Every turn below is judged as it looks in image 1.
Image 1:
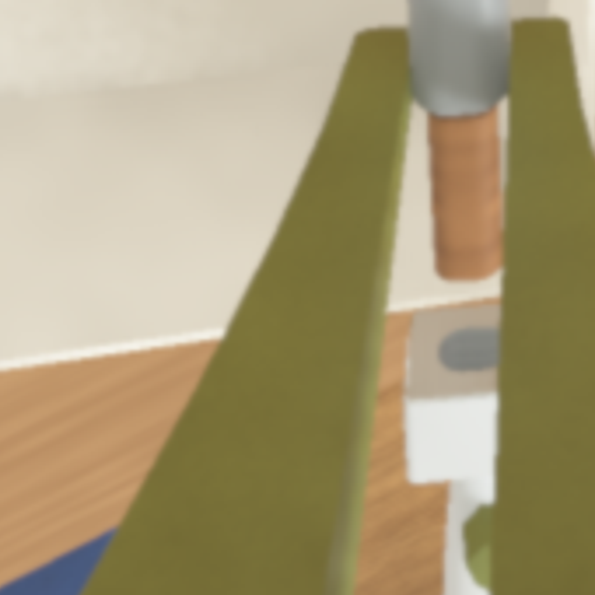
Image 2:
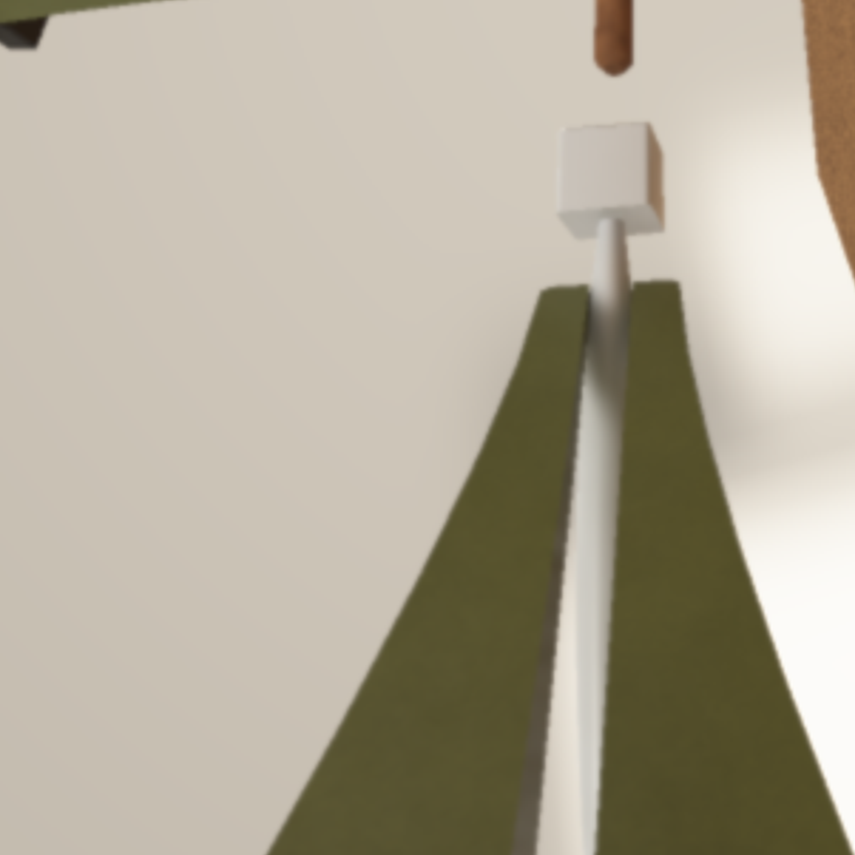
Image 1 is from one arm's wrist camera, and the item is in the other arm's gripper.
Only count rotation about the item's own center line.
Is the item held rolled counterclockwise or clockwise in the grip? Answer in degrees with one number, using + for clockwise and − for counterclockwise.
+7
